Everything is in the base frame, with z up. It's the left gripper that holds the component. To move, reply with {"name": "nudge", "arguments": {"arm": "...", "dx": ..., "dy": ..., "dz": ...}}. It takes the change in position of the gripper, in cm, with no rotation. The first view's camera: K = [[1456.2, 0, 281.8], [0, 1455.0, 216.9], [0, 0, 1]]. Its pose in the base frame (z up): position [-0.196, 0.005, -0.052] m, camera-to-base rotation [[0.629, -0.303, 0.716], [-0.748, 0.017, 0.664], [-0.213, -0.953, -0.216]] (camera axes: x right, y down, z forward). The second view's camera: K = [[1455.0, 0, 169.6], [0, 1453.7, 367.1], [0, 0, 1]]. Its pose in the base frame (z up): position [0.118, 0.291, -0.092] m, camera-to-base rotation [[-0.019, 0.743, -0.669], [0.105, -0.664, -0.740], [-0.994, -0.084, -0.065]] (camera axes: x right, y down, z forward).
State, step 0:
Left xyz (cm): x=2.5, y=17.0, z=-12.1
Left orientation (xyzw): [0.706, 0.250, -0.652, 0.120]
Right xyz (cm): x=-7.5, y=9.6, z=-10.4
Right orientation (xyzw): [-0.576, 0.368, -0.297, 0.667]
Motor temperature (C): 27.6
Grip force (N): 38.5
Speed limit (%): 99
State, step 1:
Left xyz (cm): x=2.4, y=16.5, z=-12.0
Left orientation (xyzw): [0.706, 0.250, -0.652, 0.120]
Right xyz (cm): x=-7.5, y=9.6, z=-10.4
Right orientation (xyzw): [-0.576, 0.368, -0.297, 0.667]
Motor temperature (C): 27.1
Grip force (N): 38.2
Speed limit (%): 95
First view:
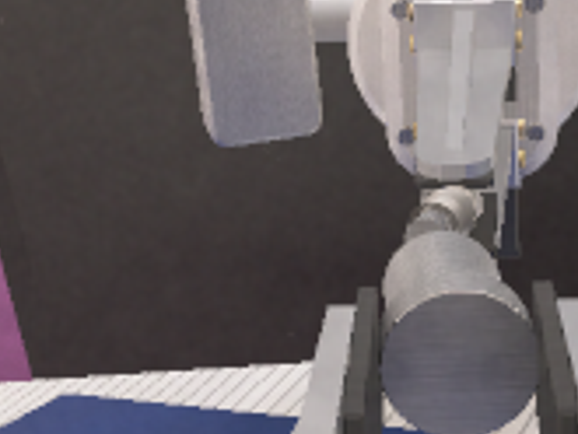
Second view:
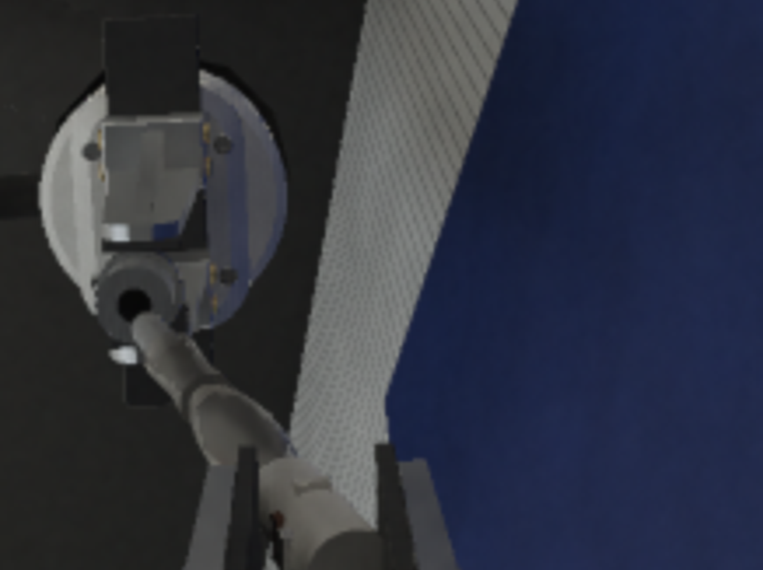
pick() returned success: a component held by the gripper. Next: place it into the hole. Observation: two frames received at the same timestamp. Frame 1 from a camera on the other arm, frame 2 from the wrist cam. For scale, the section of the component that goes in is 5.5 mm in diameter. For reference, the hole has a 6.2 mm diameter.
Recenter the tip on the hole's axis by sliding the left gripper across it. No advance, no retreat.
{"name": "nudge", "arguments": {"arm": "left", "dx": 0.0, "dy": -0.1, "dz": 0.4}}
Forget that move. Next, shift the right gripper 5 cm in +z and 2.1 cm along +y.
{"name": "nudge", "arguments": {"arm": "right", "dx": 0.0, "dy": 2.1, "dz": 5.0}}
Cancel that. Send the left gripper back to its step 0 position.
{"name": "nudge", "arguments": {"arm": "left", "dx": 0.1, "dy": 0.5, "dz": -0.1}}
